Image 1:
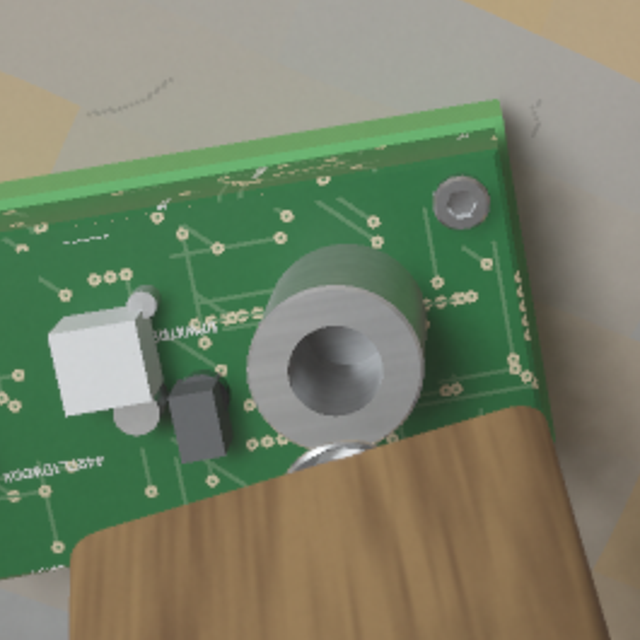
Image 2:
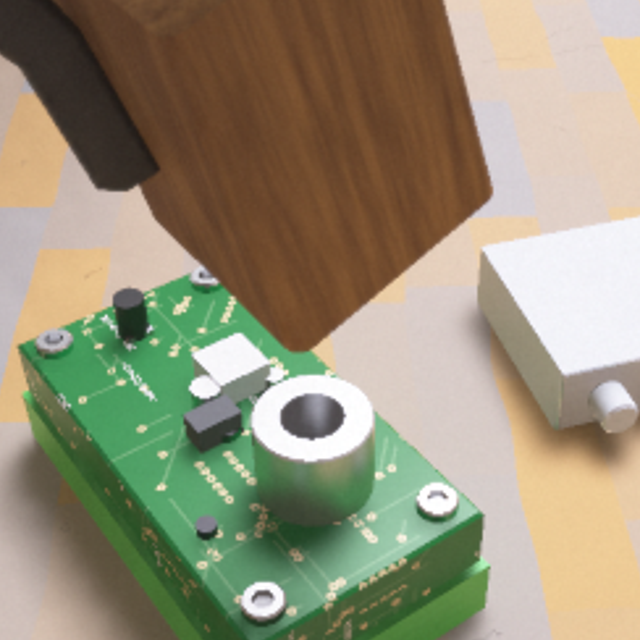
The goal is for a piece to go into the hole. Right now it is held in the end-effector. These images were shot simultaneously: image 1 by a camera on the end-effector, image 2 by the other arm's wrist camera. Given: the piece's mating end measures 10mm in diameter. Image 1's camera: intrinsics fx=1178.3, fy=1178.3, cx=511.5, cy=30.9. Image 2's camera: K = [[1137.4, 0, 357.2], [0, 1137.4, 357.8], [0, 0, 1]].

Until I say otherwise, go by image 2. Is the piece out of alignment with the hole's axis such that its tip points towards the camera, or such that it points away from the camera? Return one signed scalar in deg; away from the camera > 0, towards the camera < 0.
18

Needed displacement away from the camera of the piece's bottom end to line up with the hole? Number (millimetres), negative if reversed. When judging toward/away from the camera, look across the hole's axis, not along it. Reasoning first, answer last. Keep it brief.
Image 2: tip at (340, 262), hole at (312, 416)
Image 1: tip at (339, 480), hole at (335, 371)
Let g be the gap along the axis, d the offset away from image 2's camera, and s the offset to the right in image 2
s ≈ 4.8 mm
In image 2 it looks 20.9 mm out along the axis: 0.71 g + 0.7 d - 0.01 s = 20.9
In image 1 it looks 2.4 mm across the axis (right is positive): -0.98 d + 0.19 s = 2.4
Solving: g = 31.0 mm, d = -1.5 mm
So: 1.5

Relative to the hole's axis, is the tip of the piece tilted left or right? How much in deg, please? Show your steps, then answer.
Tip at (340, 262)
30 mm back along its center line: (286, 116)
If it were straight, that would be at (335, 62)
The difference has a component of 50.9 px left
At about 8.49 px/mm, that's 50.9 / 8.49 = 6.0 mm
Its rear end leans asin(6.0 / 30) = 12° that way, so its tip points right
So: 12 degrees right
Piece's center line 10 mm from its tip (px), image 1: (353, 579)
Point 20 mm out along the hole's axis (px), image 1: (314, 459)
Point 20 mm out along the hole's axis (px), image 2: (307, 318)
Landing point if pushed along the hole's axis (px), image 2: (343, 421)
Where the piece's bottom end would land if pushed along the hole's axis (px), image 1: (365, 337)
